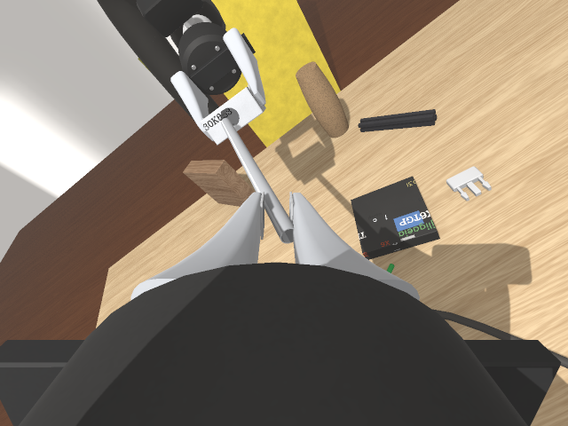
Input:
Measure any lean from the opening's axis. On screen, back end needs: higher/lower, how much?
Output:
Higher, 11°
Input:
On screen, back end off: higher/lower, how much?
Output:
Lower, 11°
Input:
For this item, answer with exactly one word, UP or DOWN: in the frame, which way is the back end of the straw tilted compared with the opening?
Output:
DOWN
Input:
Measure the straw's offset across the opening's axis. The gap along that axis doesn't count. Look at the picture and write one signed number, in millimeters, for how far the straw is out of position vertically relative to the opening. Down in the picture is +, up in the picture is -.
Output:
+3.3 mm
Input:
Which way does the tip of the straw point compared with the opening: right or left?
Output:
Left
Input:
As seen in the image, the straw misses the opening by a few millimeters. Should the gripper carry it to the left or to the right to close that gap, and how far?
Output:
To the right, 1.9 mm
